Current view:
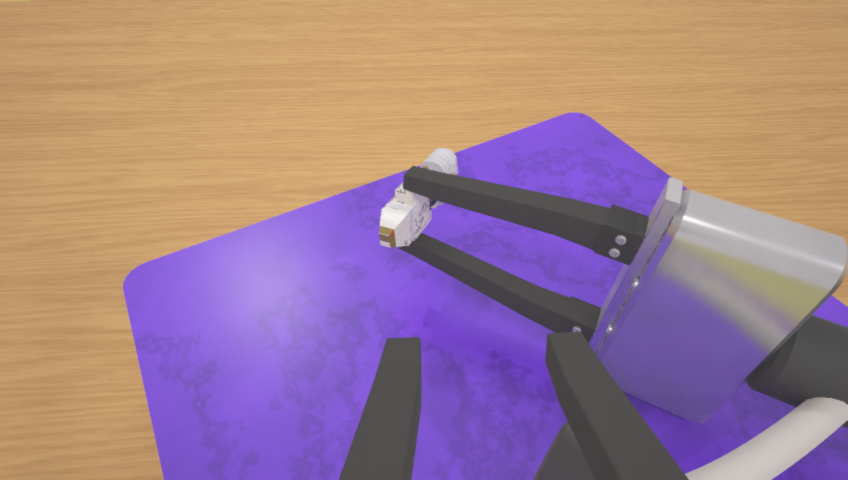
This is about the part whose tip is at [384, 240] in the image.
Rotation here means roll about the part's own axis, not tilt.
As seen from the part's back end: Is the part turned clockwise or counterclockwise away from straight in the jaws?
Clockwise
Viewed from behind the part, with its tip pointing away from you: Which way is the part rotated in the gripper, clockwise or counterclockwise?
Clockwise
